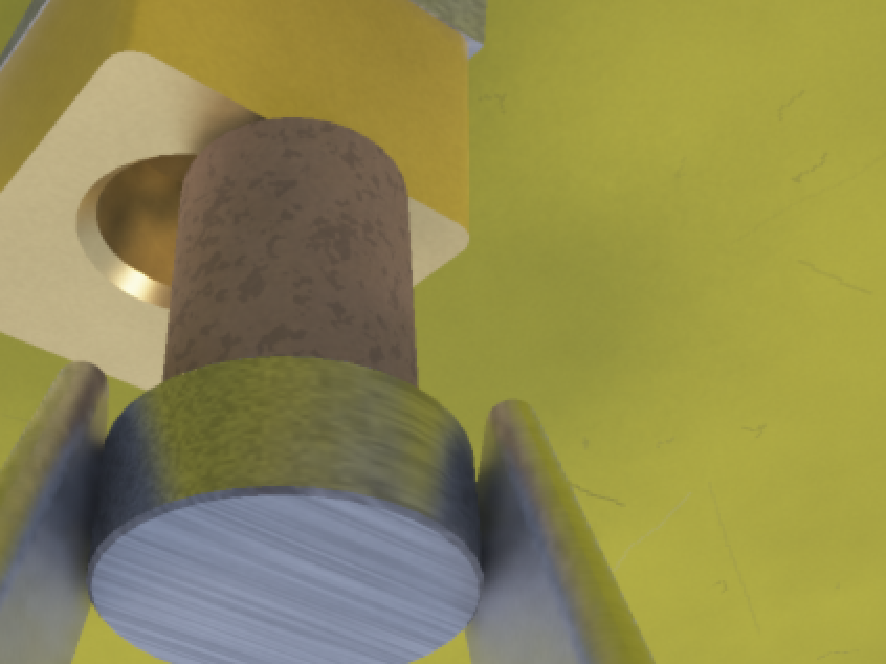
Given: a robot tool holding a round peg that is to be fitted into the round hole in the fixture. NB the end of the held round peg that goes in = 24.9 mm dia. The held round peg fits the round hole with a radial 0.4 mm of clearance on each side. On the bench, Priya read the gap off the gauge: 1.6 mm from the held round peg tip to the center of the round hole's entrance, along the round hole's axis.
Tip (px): [294, 206]
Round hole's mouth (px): [204, 242]
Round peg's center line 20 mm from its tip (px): [291, 346]
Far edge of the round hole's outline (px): [199, 305]
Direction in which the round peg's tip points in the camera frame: [0.00, -0.80, 0.60]
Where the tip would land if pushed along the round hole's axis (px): [295, 195]
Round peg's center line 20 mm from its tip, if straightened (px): [281, 358]
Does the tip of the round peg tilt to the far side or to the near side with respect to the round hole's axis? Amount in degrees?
6° to the far side
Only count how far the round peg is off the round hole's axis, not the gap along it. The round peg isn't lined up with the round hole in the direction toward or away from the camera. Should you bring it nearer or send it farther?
Farther
